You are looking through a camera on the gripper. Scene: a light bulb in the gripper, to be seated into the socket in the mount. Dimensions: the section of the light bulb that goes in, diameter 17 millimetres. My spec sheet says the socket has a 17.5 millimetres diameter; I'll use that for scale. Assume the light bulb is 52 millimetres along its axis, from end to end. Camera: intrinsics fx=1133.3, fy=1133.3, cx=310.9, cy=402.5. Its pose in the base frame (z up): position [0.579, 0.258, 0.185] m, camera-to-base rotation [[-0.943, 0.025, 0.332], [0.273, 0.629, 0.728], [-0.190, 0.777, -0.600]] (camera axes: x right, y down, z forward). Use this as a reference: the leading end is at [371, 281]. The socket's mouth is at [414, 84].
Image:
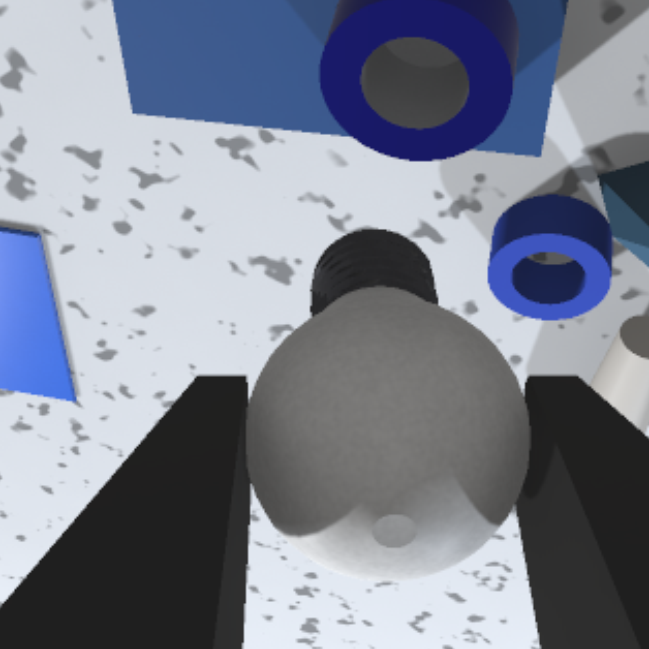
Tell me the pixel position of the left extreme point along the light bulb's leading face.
[316, 273]
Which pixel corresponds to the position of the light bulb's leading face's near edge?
[380, 230]
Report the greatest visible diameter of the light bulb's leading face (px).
112 px
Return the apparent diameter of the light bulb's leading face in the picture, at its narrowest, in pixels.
98 px
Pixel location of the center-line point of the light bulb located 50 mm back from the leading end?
[393, 518]
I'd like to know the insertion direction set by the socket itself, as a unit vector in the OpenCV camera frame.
[0.19, -0.78, 0.60]
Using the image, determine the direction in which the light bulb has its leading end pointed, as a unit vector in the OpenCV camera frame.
[0.00, -0.57, 0.82]
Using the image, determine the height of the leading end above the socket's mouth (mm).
44 mm
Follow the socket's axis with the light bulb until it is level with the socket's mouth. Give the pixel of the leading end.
[415, 85]
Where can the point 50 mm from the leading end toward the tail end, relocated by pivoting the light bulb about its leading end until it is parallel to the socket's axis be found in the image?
[300, 602]
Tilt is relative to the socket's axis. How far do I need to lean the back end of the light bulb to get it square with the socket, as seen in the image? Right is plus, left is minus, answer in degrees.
-8.4°
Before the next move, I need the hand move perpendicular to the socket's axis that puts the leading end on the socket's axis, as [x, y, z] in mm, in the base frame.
[0.1, -0.2, 0.0]
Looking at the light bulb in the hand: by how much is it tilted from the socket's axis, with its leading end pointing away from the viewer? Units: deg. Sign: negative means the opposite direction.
19.1
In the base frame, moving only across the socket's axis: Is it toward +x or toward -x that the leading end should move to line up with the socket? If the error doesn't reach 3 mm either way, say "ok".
ok
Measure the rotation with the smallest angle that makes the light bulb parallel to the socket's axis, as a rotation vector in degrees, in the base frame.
[-14, 15, 0]
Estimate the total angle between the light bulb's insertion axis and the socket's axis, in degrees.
20.8 degrees
